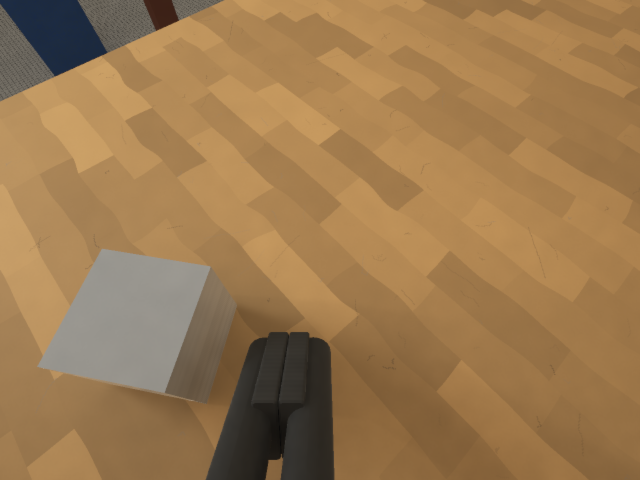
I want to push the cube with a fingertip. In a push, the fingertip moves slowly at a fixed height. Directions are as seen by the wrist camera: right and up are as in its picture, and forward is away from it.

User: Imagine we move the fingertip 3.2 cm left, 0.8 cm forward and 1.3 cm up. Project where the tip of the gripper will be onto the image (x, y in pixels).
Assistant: (197, 309)

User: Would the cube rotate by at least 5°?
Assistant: Yes
